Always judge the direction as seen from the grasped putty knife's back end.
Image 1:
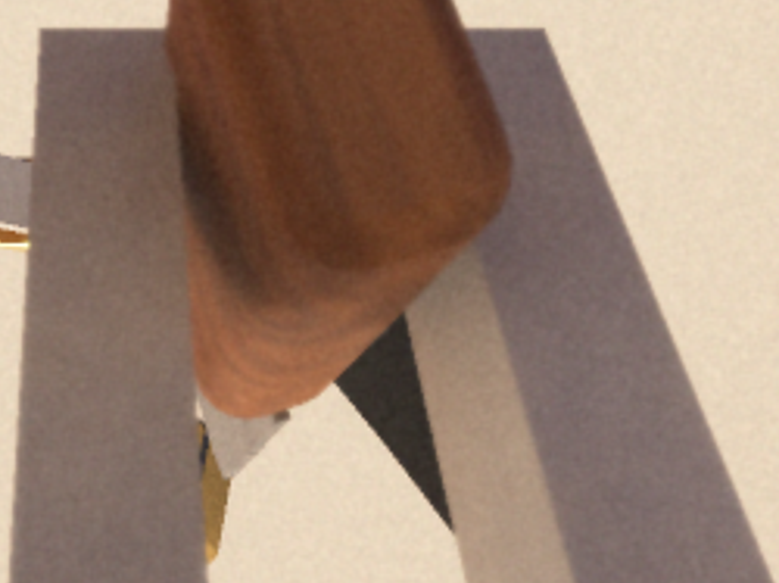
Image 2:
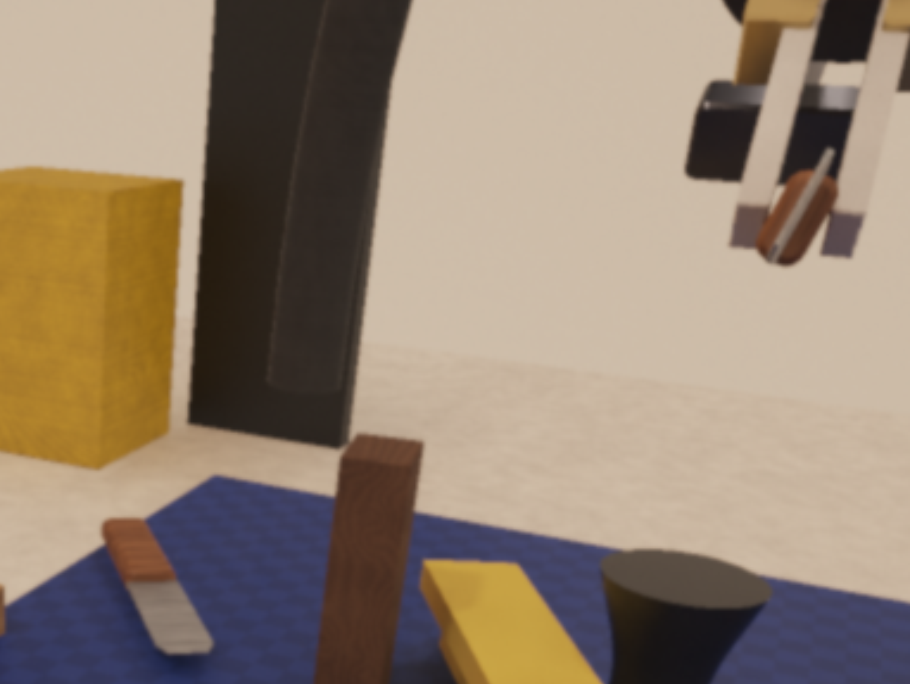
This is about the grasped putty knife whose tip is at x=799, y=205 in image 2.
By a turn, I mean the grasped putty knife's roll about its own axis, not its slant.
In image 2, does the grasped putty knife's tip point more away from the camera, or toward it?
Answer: toward

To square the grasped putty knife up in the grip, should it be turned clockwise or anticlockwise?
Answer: clockwise

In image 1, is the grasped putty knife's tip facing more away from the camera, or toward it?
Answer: away
